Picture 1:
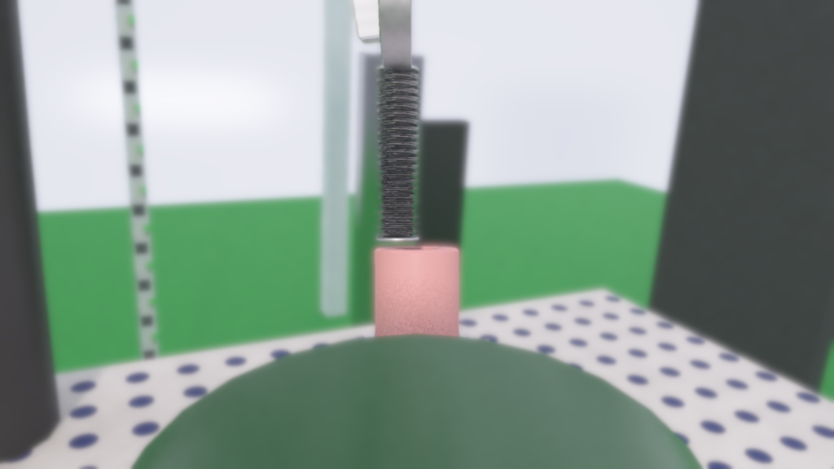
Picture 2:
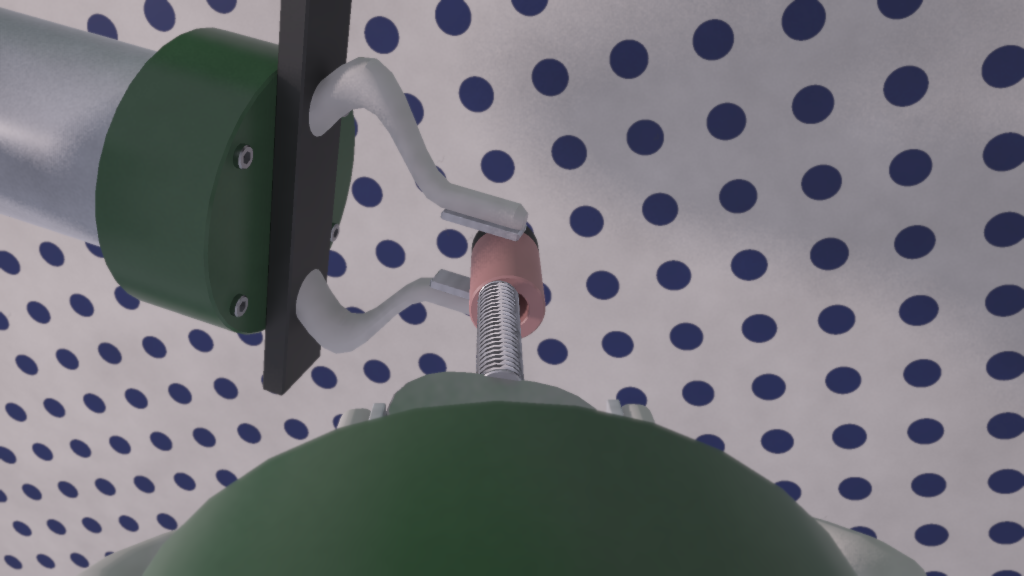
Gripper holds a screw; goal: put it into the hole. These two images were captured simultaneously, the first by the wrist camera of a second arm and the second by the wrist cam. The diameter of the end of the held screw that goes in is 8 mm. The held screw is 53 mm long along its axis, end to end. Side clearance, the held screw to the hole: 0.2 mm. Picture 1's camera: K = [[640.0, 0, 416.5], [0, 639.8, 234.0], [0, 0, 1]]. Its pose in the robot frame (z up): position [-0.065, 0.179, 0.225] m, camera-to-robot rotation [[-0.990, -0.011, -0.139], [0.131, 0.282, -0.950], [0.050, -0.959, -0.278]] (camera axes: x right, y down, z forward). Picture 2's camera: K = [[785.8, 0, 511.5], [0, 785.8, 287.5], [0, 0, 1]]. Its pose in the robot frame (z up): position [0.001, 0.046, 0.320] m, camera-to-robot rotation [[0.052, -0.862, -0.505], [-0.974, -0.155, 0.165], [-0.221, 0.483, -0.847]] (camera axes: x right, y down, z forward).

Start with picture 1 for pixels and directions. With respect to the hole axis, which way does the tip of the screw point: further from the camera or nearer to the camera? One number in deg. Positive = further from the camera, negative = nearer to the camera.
0.0
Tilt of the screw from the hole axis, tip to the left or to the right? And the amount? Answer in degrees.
0.0°
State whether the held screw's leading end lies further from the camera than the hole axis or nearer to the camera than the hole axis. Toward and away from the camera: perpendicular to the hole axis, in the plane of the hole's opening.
Nearer
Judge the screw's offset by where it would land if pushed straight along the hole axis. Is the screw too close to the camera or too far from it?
Too close
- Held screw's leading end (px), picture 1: [397, 240]
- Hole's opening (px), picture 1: [417, 248]
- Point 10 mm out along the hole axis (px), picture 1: [417, 191]
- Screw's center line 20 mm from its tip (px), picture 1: [397, 124]
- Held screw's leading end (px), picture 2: [498, 297]
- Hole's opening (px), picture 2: [507, 310]
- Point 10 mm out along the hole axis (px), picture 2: [508, 337]
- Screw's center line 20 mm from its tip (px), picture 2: [499, 356]
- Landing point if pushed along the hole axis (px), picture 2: [498, 293]
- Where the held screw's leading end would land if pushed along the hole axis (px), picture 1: [397, 248]
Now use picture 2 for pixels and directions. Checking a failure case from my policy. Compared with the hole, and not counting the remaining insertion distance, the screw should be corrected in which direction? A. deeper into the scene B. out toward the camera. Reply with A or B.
A
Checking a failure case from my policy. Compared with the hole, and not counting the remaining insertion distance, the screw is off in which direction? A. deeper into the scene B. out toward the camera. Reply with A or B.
B
